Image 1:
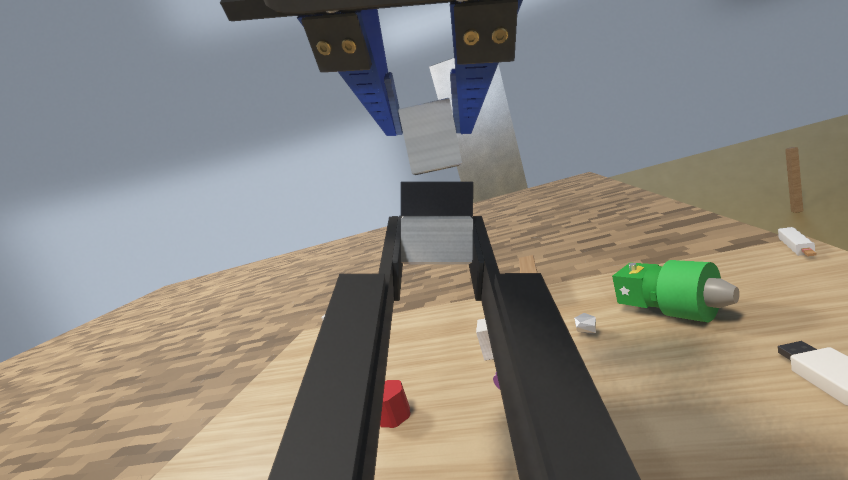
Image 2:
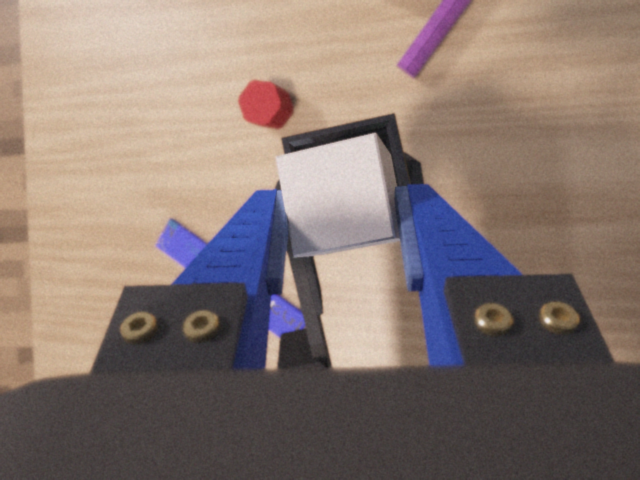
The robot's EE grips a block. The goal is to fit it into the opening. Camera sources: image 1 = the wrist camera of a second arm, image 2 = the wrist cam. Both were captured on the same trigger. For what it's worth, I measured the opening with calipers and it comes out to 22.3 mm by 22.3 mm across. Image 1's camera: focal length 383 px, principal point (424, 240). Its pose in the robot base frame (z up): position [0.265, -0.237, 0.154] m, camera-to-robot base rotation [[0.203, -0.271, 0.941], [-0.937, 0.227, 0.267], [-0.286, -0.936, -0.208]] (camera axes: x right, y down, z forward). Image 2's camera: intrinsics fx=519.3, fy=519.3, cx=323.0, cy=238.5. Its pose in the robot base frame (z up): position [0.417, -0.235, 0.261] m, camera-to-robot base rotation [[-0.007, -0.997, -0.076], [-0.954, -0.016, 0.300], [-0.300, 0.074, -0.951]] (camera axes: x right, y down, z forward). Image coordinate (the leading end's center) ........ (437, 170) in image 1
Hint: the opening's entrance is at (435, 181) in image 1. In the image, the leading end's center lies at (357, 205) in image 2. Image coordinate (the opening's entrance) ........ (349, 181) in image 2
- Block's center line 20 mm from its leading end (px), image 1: (426, 118)
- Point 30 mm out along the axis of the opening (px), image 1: (436, 106)
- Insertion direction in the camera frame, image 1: [0.00, 0.99, 0.14]
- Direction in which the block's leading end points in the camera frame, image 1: [0.21, 0.97, 0.14]
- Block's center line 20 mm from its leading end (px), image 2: (338, 198)
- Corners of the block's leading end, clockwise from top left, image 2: (311, 175), (389, 157), (404, 238), (325, 252)
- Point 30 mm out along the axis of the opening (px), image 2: (351, 151)
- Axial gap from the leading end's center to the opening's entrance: 4 mm
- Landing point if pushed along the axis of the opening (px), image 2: (356, 208)
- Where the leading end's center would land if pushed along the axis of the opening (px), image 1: (436, 181)

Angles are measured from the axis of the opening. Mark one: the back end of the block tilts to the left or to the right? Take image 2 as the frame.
left

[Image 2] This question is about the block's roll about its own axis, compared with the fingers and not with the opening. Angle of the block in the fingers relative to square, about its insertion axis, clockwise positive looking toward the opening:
-9°

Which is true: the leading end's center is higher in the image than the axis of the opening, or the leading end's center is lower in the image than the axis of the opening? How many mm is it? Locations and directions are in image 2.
Lower, 6 mm

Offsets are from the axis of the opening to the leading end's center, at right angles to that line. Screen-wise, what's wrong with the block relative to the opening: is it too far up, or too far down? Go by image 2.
It's too far down on the screen.

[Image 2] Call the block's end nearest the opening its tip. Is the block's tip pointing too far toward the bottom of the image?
No

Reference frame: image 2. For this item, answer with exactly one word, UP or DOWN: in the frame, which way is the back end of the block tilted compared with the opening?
DOWN

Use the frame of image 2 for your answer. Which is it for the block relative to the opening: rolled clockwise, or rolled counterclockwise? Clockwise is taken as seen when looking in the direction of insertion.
Clockwise

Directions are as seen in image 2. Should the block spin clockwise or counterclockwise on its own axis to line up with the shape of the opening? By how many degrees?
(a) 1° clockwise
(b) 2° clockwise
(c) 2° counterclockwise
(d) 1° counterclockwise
c

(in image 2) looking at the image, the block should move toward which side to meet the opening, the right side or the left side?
the left side

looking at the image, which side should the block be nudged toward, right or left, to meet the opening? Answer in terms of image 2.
left
